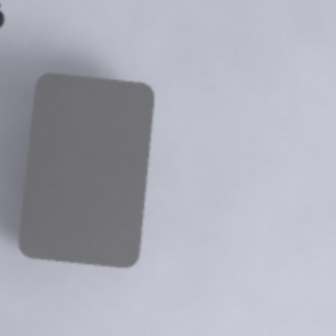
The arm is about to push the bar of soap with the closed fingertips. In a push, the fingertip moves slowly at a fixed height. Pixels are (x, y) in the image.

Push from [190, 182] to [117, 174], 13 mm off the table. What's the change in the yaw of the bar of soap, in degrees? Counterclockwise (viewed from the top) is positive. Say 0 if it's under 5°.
0
